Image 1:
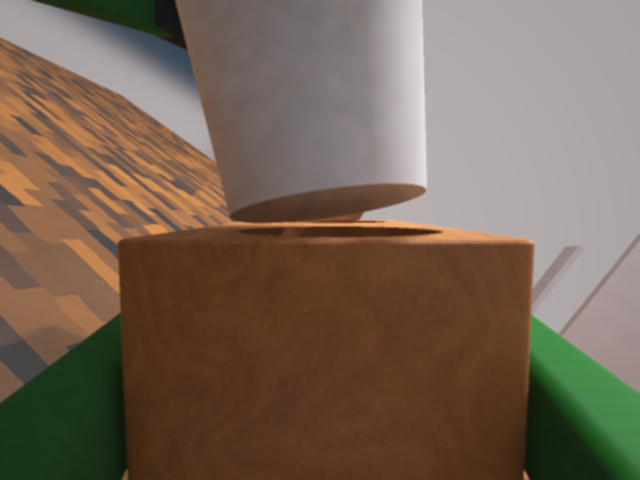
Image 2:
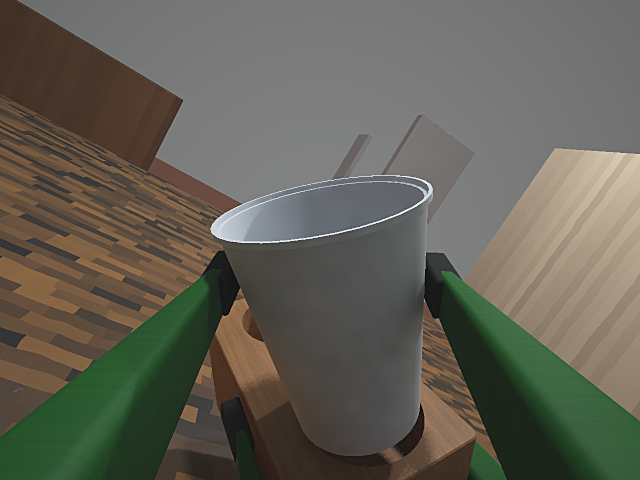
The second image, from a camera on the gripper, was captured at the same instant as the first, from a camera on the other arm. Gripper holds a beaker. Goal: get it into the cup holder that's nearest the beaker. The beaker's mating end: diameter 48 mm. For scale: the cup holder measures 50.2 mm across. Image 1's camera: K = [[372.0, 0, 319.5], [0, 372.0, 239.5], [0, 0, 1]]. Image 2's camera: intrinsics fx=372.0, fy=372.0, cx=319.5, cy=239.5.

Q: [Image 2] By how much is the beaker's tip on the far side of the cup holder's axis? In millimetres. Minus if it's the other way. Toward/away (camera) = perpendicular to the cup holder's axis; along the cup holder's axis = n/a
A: -2.6
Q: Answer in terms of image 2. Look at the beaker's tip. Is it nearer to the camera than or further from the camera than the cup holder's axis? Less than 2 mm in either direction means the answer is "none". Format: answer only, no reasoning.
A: nearer
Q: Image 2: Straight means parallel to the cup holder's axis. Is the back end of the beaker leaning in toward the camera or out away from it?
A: away
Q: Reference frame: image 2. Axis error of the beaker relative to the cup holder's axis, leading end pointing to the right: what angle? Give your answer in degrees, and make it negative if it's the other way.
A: +10.9
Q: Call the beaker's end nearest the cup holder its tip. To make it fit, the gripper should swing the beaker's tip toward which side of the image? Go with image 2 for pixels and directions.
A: Left
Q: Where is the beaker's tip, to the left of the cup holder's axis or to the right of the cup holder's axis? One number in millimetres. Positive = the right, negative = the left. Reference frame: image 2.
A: -1.6
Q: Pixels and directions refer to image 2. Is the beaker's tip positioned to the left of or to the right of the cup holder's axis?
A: left
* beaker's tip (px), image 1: (327, 207)
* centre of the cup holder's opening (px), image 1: (339, 230)
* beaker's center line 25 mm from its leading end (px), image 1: (314, 110)
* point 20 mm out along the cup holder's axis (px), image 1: (339, 150)
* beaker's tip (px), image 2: (357, 402)
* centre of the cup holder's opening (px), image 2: (361, 408)
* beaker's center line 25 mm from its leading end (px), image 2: (347, 350)
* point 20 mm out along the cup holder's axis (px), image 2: (363, 370)
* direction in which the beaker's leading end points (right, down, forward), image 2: [0.18, 0.93, 0.32]
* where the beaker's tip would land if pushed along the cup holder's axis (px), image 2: (357, 413)
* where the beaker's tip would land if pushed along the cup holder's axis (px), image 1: (327, 230)
